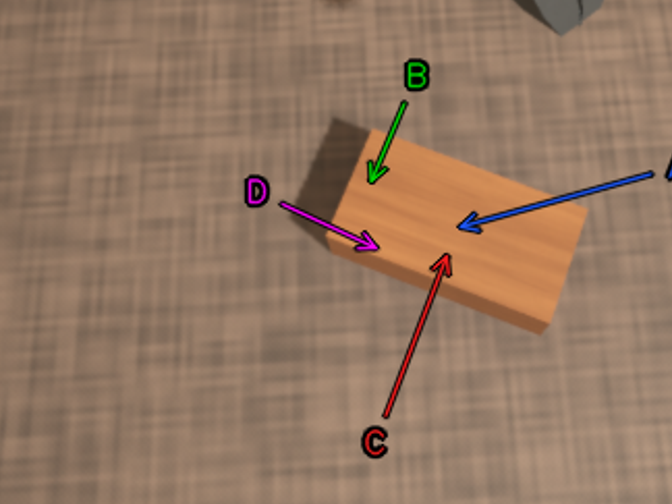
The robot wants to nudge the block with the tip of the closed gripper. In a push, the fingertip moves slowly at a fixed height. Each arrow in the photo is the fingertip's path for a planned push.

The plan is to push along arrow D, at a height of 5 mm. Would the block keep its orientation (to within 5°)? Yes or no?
No
